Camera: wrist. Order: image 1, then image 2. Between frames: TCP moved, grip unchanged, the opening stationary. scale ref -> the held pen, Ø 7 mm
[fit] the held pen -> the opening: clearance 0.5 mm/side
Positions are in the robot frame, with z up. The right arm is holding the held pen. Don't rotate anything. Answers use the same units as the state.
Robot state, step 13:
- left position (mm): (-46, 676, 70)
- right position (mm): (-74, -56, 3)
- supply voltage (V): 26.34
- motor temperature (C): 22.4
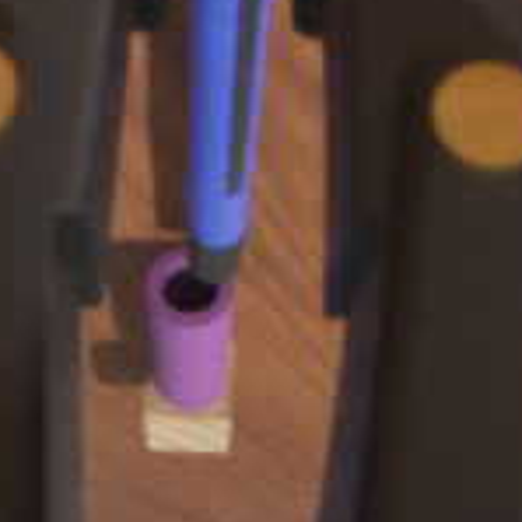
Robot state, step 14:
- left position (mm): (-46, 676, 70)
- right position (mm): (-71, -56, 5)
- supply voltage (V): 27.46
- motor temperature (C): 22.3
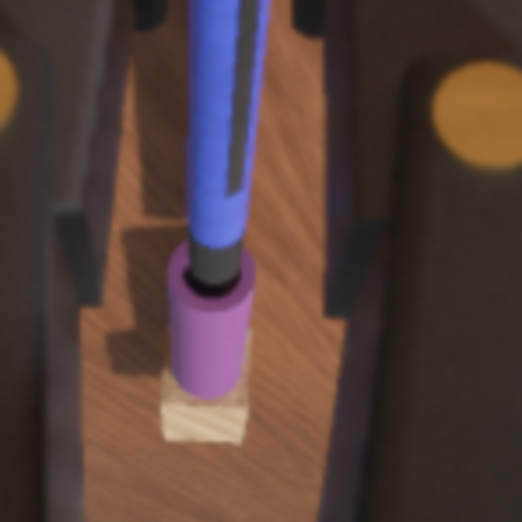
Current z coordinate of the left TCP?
70 mm
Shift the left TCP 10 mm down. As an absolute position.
(-46, 676, 60)
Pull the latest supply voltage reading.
27.46 V
